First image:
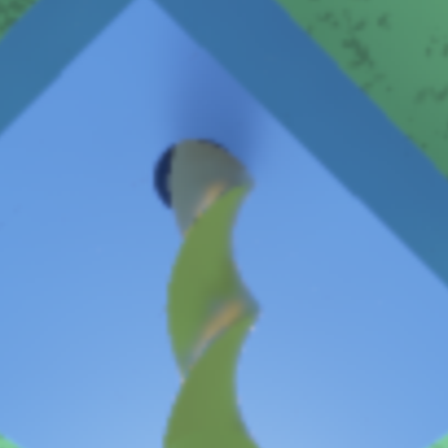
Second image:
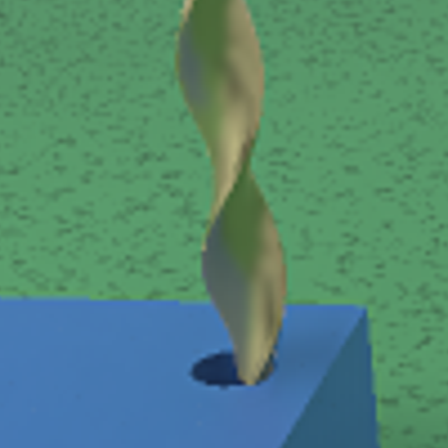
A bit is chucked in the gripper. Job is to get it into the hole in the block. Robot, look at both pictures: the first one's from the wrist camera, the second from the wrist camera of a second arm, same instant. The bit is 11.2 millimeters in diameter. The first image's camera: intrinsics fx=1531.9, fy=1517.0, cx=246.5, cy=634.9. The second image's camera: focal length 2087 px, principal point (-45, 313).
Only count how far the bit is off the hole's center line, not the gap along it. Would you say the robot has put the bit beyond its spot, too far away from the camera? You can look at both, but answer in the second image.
No

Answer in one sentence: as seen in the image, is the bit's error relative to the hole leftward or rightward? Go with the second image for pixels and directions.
Its error is rightward.

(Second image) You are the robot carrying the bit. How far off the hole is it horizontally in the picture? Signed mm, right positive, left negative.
+3.0 mm

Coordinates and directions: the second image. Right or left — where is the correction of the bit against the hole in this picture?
Left
